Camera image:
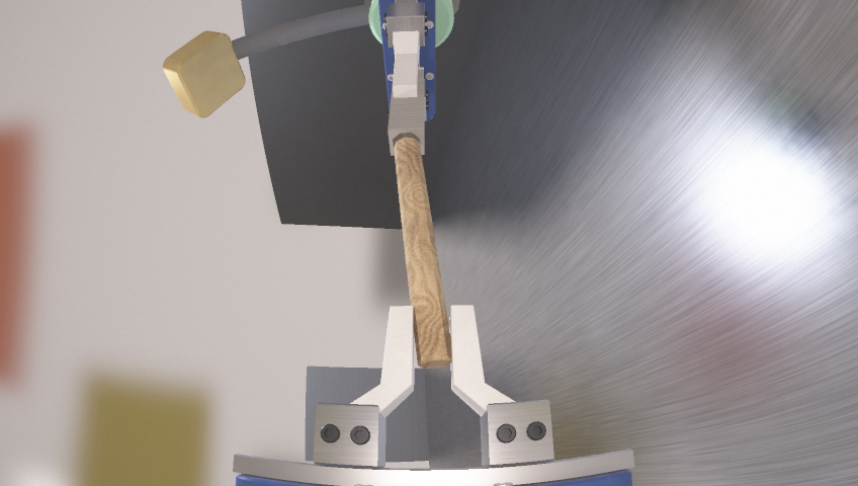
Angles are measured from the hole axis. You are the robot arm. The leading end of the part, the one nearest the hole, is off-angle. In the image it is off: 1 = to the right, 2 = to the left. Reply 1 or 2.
2

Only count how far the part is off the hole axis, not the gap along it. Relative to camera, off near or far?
Near

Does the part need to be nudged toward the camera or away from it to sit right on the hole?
Away from it

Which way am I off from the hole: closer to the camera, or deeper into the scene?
Closer to the camera.
